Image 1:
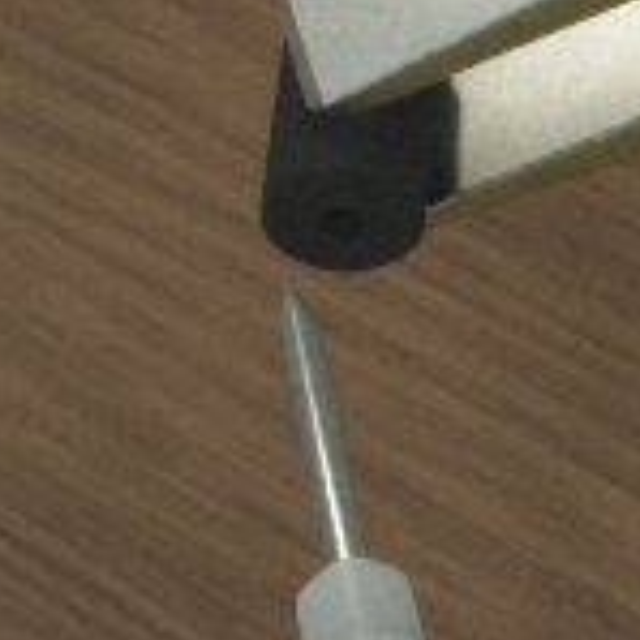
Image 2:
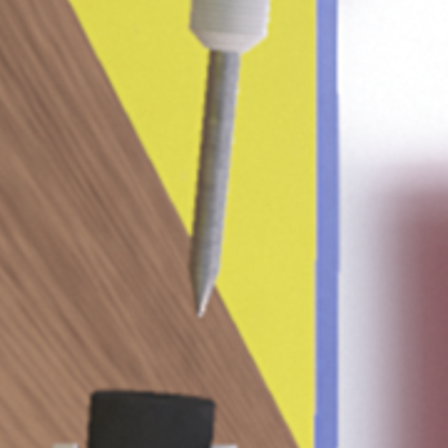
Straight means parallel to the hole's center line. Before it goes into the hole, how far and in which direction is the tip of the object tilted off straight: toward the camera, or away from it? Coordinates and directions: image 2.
15.0° away from the camera
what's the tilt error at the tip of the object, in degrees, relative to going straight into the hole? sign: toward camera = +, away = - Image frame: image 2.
-15.0°
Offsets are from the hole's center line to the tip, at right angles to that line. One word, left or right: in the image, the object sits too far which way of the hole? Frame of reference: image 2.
right
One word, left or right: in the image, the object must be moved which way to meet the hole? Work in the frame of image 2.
left
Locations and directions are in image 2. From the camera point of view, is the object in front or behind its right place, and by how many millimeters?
Behind, 2.1 mm
